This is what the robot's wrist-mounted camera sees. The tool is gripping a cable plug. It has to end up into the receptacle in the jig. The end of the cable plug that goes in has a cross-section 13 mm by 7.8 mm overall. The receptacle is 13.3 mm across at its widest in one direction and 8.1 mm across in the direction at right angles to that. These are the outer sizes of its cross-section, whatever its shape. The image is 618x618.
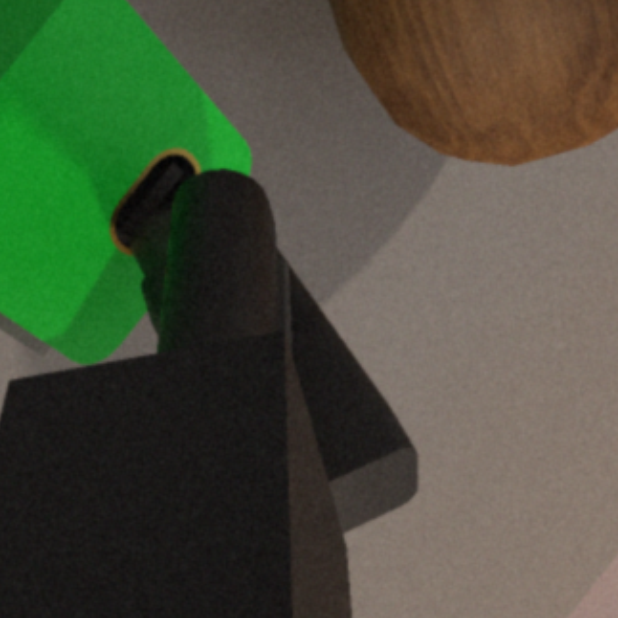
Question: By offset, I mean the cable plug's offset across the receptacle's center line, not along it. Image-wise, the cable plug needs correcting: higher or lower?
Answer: Higher
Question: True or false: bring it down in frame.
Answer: False
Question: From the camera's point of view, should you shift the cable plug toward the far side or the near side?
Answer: The near side
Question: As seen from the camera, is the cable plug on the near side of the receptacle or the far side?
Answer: far
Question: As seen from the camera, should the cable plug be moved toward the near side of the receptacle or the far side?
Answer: near
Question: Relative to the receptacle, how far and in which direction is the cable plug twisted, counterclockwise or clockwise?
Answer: It's twisted 24° clockwise.
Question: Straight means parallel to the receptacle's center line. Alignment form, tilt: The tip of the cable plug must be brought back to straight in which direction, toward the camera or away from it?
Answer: The tip must be brought back 4° toward the camera.
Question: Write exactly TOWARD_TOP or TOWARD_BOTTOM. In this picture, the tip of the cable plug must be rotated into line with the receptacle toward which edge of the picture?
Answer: TOWARD_BOTTOM
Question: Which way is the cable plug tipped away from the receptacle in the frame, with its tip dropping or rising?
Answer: rising
